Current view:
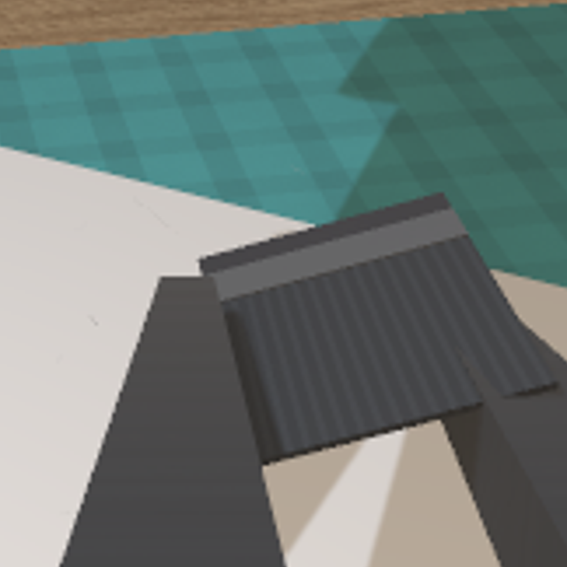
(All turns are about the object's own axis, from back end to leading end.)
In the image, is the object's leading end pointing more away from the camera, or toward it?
Away

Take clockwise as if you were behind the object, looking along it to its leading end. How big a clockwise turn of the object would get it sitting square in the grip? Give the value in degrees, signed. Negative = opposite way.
17

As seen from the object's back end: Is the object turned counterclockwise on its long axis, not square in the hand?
Yes
